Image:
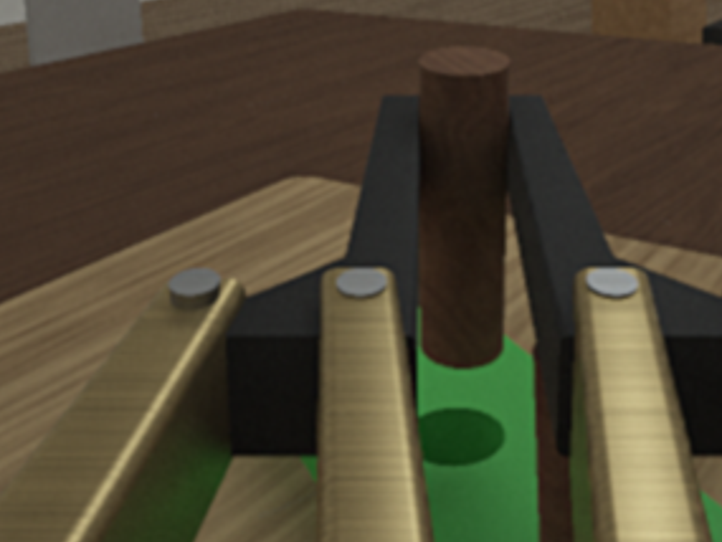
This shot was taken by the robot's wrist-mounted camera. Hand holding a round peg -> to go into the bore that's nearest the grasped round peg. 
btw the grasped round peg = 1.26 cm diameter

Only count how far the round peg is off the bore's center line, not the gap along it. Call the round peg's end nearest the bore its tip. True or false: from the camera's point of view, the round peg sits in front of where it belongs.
True
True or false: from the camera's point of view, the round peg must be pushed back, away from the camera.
True
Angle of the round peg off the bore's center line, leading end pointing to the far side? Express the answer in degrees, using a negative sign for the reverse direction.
+6
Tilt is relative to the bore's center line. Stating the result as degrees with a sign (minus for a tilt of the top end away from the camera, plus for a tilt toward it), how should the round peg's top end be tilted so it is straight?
-6°
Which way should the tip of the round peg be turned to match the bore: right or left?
Right
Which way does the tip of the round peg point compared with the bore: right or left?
Left
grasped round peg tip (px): (461, 343)
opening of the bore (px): (454, 435)
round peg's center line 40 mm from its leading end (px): (464, 88)
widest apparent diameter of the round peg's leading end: 84 px
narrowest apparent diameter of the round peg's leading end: 50 px
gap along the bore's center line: 16 mm
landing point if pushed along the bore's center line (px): (465, 443)
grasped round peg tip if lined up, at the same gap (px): (450, 337)
